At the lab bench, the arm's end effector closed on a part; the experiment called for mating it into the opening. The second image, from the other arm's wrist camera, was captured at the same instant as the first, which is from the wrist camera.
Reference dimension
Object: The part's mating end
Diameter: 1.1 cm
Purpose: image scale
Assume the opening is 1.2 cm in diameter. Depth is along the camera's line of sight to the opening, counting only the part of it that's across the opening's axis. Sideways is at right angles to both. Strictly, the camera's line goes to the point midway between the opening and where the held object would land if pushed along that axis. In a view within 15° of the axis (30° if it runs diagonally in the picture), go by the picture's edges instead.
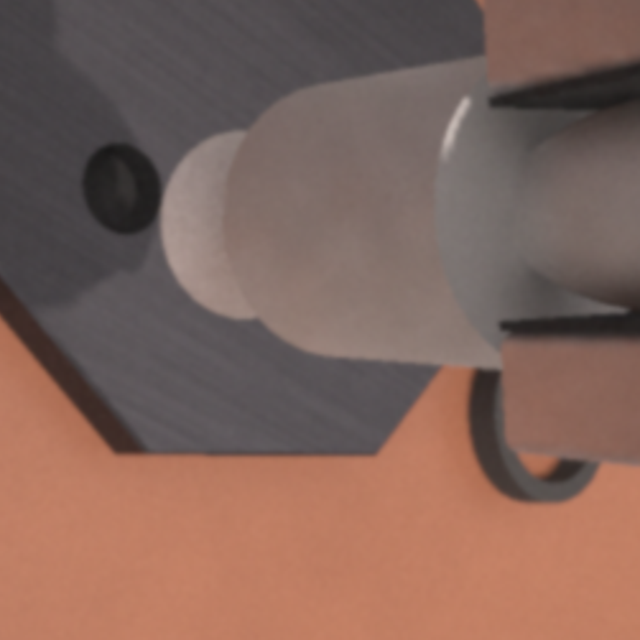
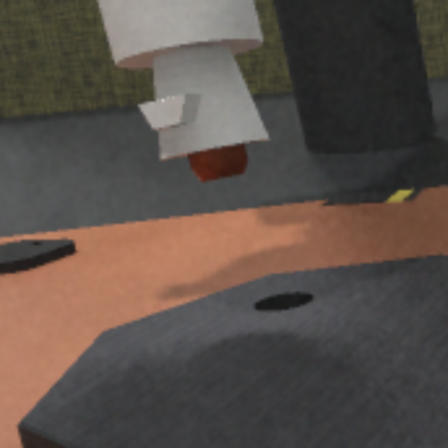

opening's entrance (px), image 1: (123, 188)
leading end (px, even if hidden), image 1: (219, 226)
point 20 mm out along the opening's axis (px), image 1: (217, 166)
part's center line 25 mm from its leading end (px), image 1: (343, 220)
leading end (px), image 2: (223, 178)
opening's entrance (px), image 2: (283, 301)
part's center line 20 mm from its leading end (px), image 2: (197, 78)
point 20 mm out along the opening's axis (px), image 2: (269, 206)
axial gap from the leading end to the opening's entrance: 26.0 mm
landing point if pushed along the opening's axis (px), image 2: (244, 300)
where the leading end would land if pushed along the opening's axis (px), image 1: (94, 250)

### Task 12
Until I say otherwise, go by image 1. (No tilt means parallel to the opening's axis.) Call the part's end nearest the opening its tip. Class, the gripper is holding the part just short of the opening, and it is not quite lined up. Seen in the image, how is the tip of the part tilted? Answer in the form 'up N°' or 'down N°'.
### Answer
up 3.8°

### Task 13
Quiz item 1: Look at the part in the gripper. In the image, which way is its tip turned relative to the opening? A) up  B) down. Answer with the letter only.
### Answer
A

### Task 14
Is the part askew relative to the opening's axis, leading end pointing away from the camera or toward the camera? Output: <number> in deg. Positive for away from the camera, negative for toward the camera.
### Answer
8.4

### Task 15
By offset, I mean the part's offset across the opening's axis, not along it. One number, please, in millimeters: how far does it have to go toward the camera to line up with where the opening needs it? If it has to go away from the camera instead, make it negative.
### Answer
-6.3 mm

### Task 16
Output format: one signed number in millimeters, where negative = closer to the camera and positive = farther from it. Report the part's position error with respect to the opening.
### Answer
-6.3
